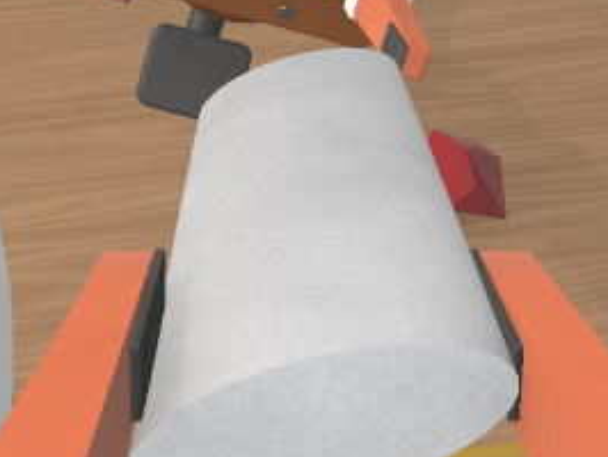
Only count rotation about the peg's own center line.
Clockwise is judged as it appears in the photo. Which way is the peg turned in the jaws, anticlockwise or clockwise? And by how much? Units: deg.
anticlockwise, 16.5°
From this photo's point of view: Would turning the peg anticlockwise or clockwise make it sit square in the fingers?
clockwise
